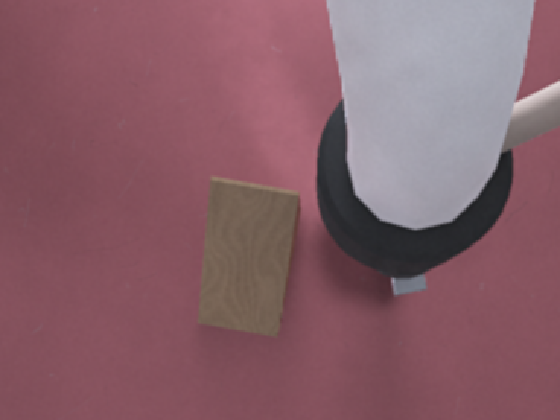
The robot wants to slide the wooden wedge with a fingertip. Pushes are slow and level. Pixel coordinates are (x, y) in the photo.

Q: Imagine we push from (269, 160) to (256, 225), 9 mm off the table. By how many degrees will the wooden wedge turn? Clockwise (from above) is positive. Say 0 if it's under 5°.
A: 0
